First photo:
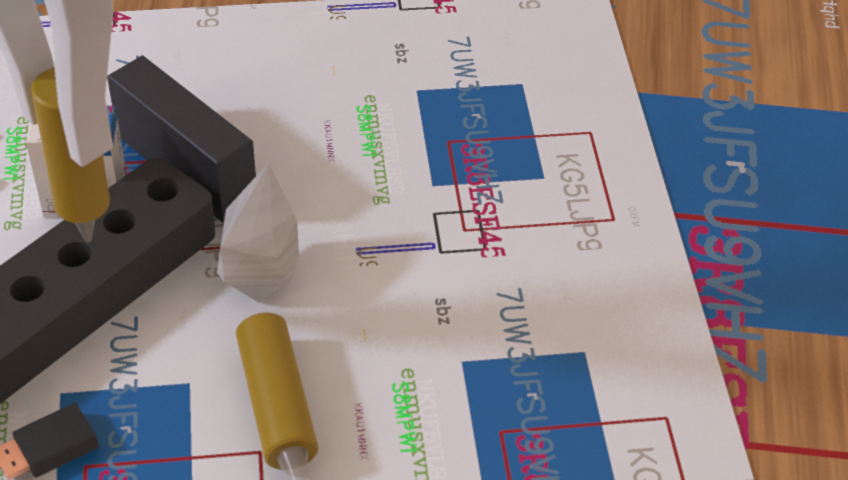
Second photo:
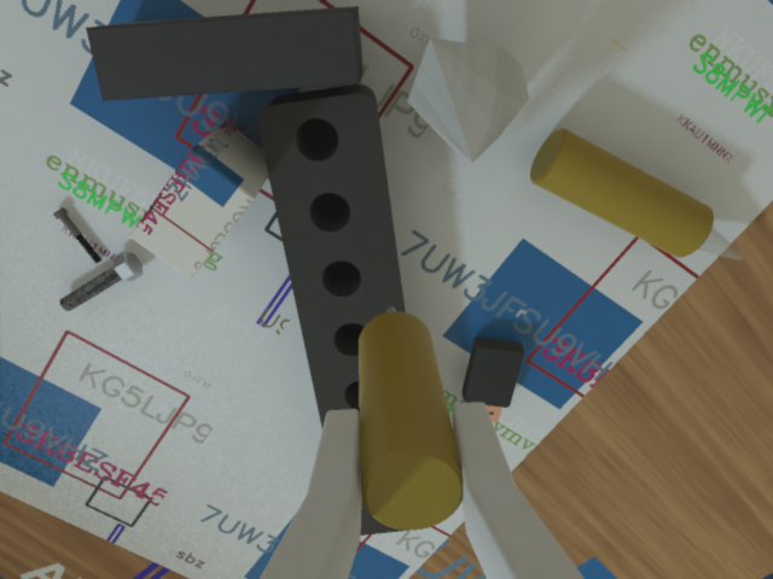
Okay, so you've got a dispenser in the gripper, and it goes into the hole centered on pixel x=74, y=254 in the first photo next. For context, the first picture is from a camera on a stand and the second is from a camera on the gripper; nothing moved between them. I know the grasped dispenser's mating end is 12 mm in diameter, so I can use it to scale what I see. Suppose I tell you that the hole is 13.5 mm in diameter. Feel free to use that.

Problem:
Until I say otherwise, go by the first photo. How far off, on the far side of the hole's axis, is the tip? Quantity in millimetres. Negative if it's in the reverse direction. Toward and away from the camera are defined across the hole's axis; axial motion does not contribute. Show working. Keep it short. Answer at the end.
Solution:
The first photo: tip at (88, 240), hole at (74, 254)
The second photo: tip at (391, 310), hole at (341, 278)
Let g be the gap along the axis, d the offset away from the first photo's camera, and s the offset to the right in the first photo
s ≈ 6.4 mm
In the first photo it looks 4.4 mm out along the axis: 0.67 g + 0.75 d - 0.01 s = 4.4
In the second photo it looks 16.6 mm across the axis (right is positive): -0.96 d + 0.27 s = 16.6
Solving: g = 24.0 mm, d = -15.5 mm
Answer: -15.5
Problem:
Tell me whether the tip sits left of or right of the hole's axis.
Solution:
right
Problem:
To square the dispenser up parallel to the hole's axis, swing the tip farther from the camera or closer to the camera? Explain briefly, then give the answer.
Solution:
If it were straight, the dispenser would be seen about 42° from end-on
It's seen about 40° from end-on
Its rear end leans 42 - 40 = 2° closer to the camera, so its tip points farther from the camera
Answer: closer
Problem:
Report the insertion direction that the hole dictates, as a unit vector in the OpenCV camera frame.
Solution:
[-0.03, 0.66, 0.75]
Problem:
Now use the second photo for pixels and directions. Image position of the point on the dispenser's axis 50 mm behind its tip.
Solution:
(402, 398)
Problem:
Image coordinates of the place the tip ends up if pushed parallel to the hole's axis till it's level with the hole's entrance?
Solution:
(389, 280)
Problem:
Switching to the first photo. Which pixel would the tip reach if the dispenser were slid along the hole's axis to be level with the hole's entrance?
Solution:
(96, 279)
